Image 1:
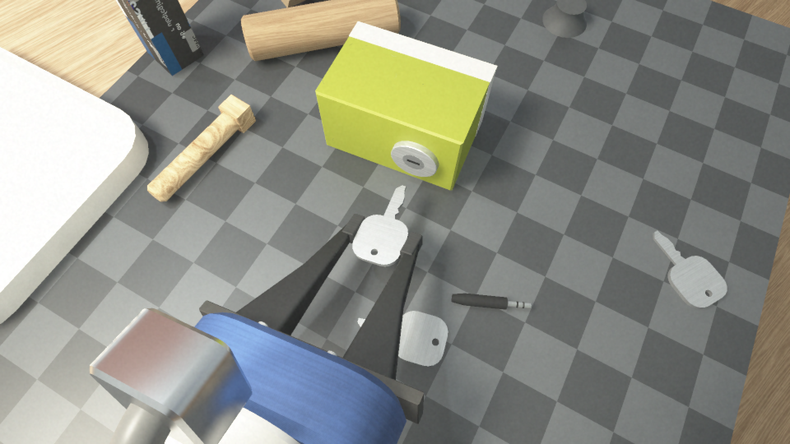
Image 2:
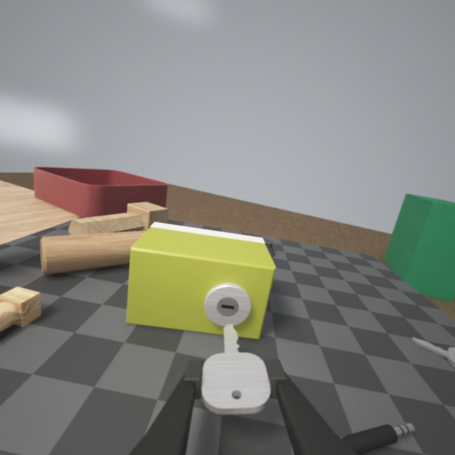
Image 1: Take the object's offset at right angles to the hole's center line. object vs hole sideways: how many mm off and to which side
1.3 mm, right
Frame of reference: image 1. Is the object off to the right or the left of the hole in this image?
The right
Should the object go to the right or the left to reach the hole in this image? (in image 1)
The left
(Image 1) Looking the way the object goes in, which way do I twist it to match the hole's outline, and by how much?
Clockwise, 8.7°
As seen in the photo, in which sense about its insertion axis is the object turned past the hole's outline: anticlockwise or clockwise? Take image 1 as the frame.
anticlockwise
